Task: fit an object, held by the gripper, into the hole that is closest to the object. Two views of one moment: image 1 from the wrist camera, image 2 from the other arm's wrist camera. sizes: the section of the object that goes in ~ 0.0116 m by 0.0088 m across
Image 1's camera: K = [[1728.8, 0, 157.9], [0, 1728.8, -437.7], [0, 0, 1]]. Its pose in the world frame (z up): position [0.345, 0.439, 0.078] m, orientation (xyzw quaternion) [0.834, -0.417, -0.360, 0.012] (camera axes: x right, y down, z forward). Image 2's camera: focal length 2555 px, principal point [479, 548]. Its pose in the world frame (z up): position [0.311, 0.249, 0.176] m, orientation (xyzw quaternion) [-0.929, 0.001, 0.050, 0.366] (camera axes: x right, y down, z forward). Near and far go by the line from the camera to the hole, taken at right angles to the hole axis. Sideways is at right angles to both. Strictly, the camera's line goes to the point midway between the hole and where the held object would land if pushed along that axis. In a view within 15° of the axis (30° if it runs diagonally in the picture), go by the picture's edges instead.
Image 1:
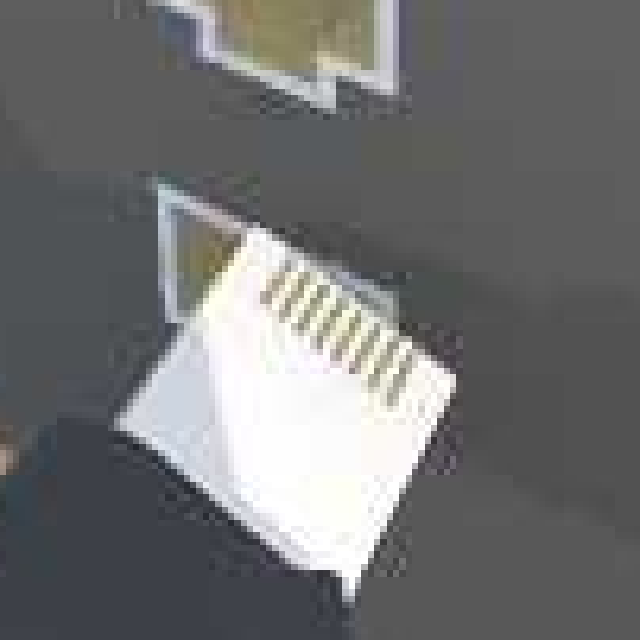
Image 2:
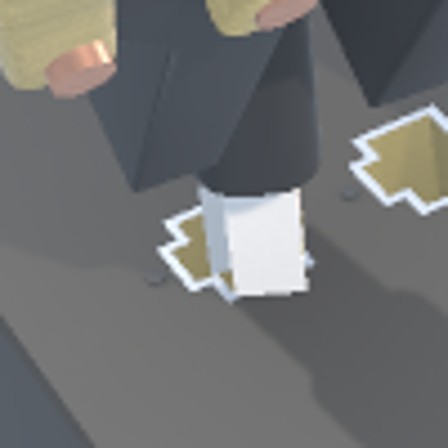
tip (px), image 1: [331, 334]
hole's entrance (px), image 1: [272, 306]
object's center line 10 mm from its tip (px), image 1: [239, 488]
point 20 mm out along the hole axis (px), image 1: [20, 604]
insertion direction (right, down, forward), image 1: [0.59, -0.32, 0.74]
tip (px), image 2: [268, 251]
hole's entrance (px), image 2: [238, 242]
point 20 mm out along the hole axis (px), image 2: [202, 71]
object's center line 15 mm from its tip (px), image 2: [255, 133]
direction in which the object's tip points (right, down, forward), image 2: [0.02, 0.61, 0.79]
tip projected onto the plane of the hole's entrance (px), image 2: [270, 259]
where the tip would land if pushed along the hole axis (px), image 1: [342, 320]
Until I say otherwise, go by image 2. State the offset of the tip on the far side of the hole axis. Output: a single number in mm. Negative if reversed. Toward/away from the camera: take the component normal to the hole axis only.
-3.4
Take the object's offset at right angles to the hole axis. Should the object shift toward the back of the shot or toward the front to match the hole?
Toward the back
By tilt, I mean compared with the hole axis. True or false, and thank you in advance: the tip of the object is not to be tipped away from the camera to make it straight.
True
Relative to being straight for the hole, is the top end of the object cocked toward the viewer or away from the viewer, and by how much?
Toward the viewer, 6°
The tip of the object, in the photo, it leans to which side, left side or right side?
left
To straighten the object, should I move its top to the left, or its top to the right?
Top to the left
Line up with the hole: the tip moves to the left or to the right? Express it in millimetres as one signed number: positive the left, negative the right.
2.7
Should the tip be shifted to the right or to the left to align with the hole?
left
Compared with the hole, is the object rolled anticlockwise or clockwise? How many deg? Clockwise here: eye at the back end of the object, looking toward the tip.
clockwise, 25 deg
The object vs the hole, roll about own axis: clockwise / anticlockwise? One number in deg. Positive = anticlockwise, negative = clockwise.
-25
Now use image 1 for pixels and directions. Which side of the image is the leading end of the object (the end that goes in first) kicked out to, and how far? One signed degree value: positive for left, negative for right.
6°
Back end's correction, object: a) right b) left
b
